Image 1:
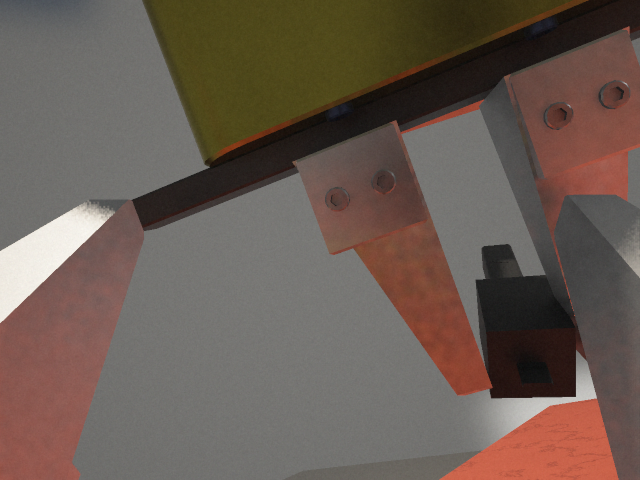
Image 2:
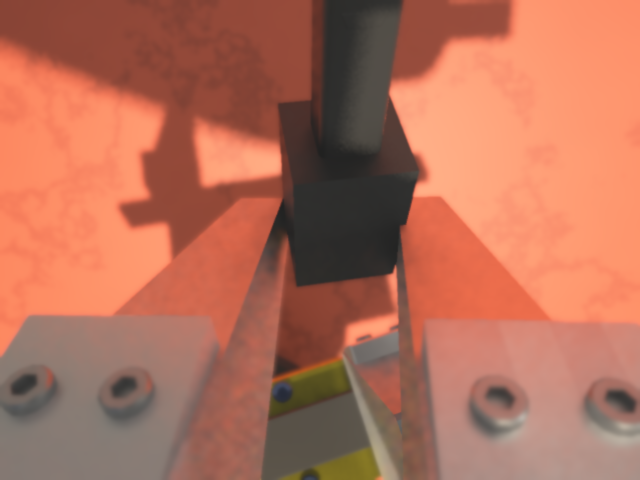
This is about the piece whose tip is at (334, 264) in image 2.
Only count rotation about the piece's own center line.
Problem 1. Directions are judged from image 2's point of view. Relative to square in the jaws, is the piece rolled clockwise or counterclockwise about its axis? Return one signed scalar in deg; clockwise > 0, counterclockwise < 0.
-13
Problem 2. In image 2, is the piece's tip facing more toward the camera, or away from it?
away
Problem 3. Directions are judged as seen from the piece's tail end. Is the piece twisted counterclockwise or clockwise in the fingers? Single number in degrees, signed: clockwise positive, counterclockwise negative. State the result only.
-13
